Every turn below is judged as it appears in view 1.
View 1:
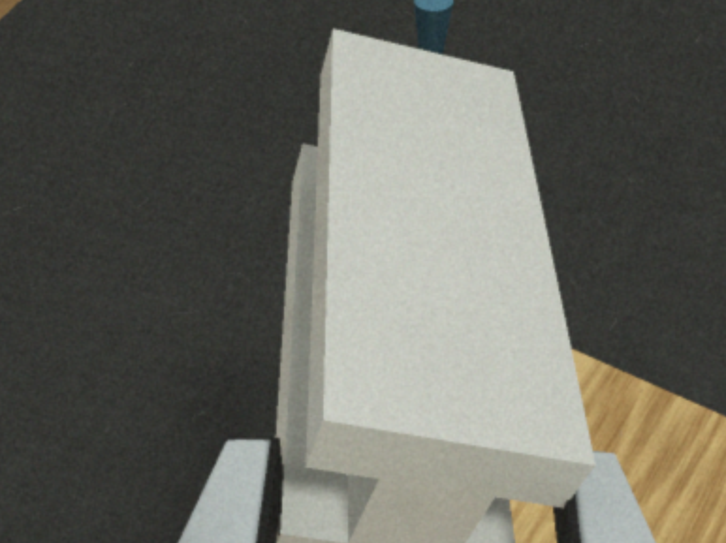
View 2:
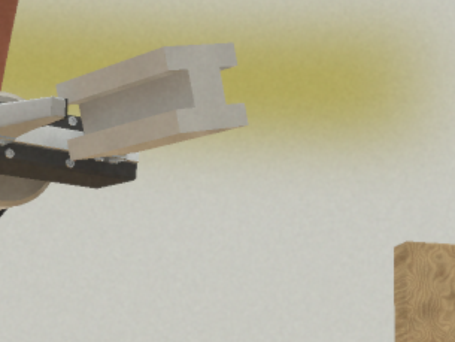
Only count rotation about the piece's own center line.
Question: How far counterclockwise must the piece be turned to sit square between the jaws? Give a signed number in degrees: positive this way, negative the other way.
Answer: 16
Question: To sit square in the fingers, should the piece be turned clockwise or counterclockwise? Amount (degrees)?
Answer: Counterclockwise, 16°
